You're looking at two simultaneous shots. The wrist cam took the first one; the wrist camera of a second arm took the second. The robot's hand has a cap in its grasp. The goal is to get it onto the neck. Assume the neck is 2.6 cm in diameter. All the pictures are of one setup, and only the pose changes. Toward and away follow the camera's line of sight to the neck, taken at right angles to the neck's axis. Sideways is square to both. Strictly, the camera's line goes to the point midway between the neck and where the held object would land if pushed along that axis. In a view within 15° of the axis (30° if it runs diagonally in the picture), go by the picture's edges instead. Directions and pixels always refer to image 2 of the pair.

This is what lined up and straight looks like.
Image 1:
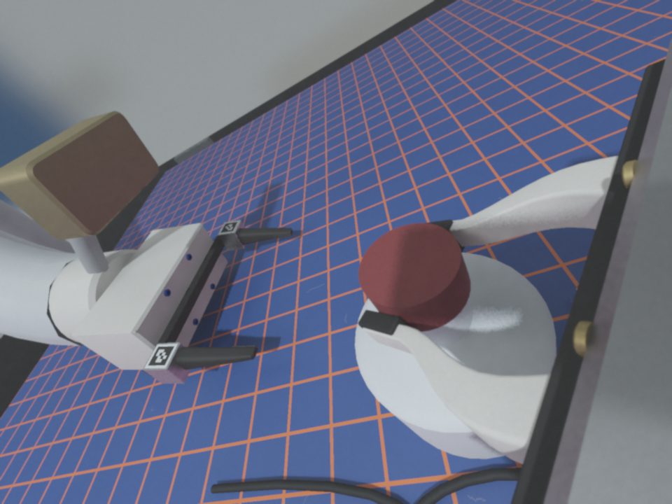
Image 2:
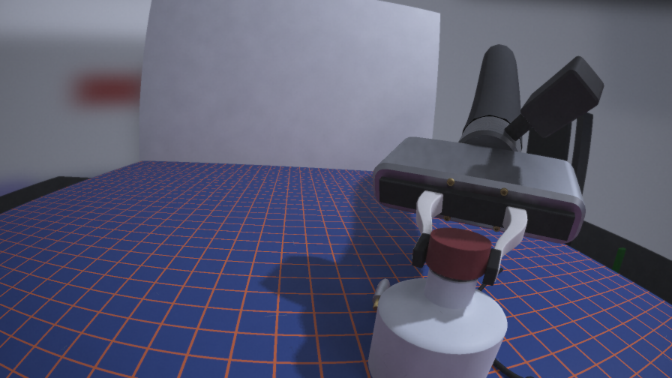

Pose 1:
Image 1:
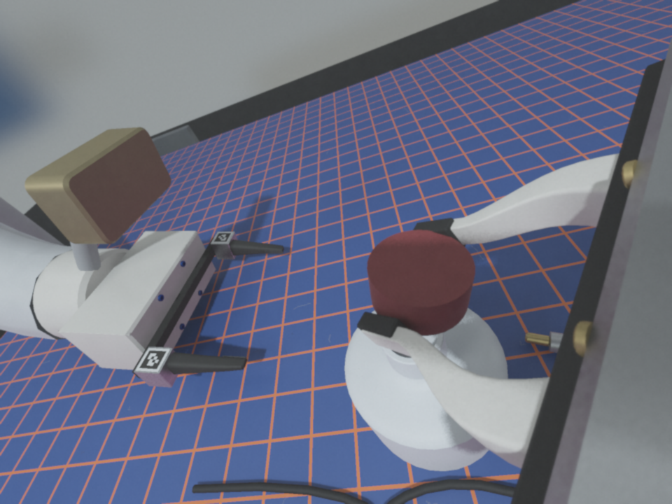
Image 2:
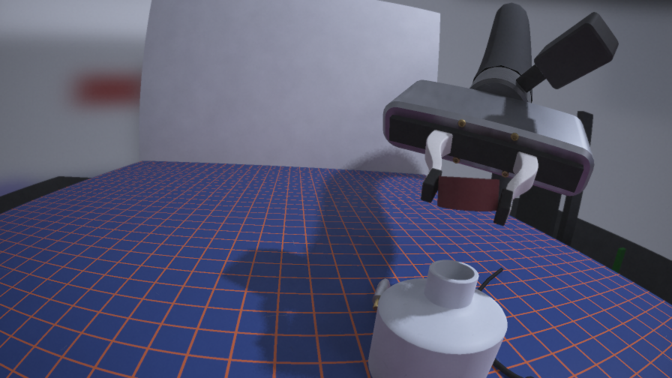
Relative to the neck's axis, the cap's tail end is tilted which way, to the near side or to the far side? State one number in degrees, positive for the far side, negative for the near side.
+7
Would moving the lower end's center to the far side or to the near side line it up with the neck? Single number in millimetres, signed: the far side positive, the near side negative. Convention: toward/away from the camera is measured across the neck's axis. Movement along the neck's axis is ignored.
-7.8
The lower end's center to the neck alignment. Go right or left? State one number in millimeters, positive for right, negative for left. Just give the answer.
-0.1
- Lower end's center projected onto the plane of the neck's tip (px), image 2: (455, 264)

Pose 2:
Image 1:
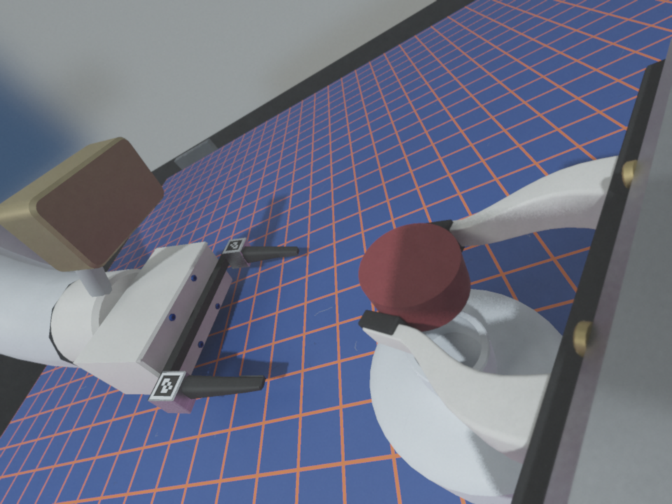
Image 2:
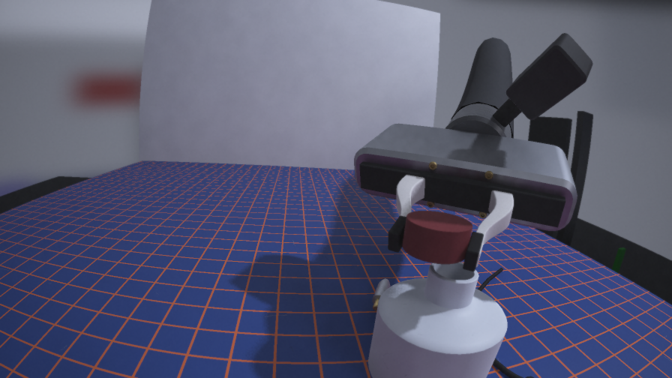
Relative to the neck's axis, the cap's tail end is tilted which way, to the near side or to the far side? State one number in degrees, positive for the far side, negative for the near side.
0
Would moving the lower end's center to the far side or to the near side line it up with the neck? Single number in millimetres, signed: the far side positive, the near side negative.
+8.5
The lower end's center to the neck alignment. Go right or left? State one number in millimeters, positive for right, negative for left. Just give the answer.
+11.7
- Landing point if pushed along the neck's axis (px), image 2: (429, 272)

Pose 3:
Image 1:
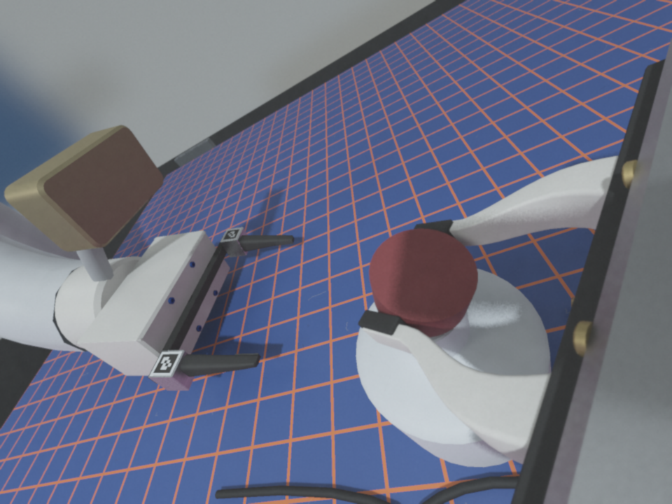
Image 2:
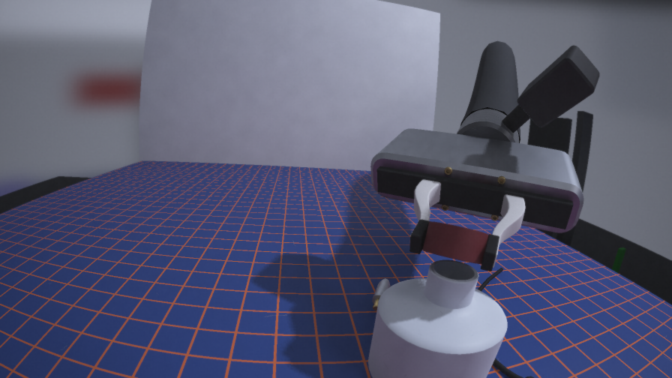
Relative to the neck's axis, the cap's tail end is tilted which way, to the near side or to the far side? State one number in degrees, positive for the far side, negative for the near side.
+20
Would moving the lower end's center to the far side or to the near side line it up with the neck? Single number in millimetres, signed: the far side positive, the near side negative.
-0.4
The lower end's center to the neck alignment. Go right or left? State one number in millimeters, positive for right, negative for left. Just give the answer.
+2.6
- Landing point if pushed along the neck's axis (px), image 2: (449, 268)

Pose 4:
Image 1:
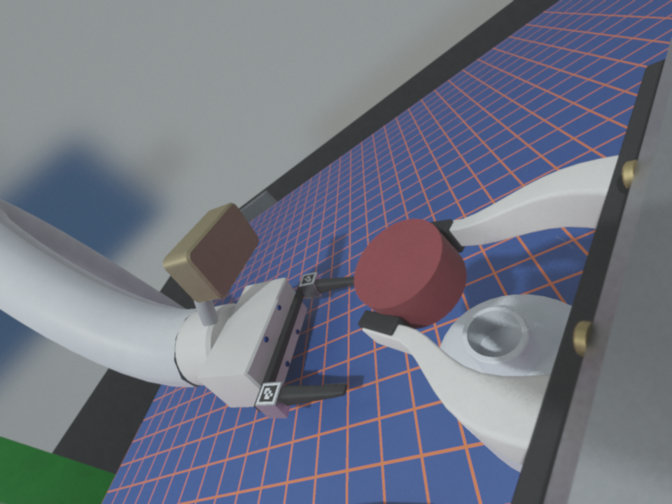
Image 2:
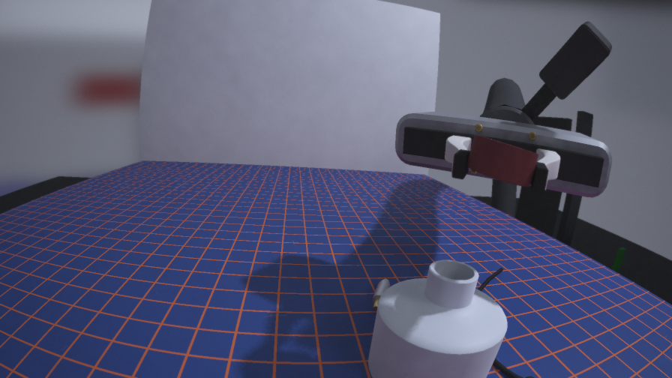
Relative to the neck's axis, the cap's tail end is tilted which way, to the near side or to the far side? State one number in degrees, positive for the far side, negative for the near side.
0
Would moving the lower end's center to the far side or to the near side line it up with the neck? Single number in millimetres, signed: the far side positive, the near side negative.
+1.4
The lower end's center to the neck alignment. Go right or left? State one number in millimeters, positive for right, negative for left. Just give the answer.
-12.1
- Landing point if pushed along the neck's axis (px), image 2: (477, 276)
